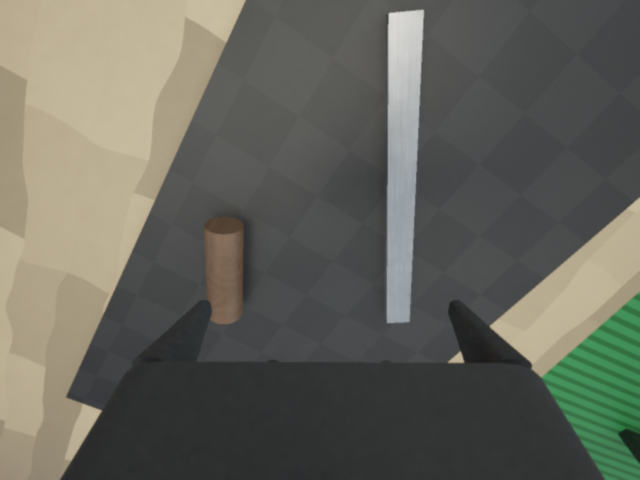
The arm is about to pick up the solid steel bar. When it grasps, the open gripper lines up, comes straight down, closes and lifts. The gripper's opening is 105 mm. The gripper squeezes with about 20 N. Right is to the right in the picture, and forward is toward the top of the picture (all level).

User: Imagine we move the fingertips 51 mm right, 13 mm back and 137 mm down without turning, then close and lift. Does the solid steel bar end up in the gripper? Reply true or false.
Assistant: true
